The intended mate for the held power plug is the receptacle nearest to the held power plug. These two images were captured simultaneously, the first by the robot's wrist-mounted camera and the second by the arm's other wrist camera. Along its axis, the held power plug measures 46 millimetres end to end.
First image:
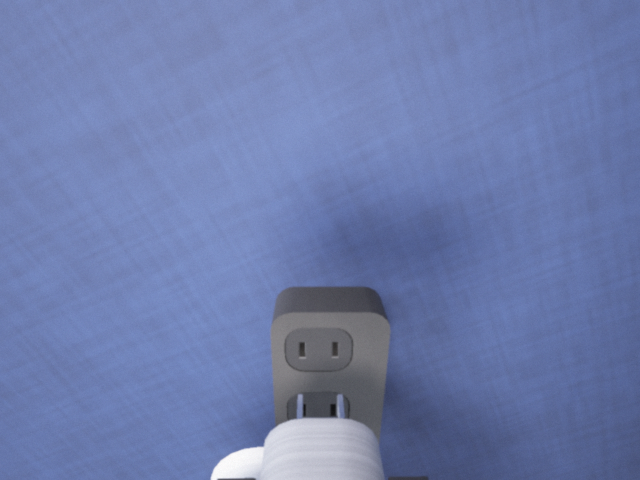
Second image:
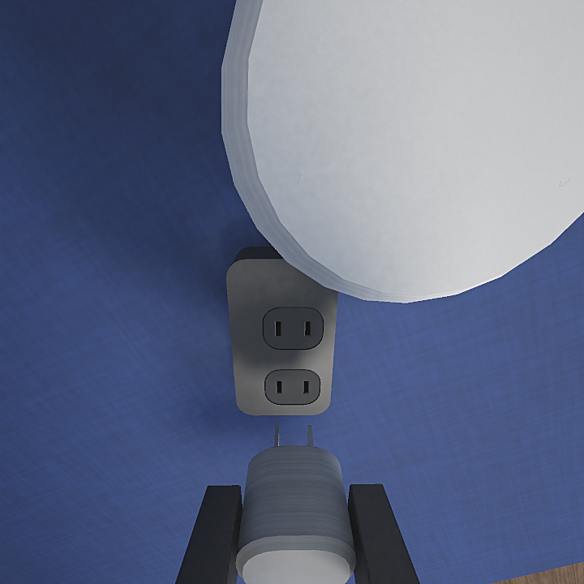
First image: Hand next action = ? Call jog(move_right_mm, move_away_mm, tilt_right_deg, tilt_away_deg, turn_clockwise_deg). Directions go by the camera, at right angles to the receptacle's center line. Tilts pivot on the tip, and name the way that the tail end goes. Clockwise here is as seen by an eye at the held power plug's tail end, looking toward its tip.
jog(-0.1, 0.0, 0, 0, 0)
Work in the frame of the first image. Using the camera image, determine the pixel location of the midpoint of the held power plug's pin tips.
[320, 400]
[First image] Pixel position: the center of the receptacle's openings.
[318, 350]
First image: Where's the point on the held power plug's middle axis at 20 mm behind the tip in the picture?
[321, 458]
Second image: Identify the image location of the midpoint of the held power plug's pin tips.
[293, 430]
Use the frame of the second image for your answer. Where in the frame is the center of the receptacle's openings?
[292, 387]
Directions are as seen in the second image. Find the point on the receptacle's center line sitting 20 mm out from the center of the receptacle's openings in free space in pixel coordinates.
[293, 420]
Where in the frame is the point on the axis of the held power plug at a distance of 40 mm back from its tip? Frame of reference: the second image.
[295, 548]
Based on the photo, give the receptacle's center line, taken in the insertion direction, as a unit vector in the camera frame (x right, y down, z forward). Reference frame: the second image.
[-0.01, -0.39, 0.92]
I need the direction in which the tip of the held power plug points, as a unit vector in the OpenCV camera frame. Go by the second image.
[-0.01, -0.39, 0.92]
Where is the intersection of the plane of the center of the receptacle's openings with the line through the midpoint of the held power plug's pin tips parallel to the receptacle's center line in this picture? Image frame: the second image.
[292, 387]
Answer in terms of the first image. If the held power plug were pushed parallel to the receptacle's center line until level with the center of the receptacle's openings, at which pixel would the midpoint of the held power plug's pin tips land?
[319, 350]
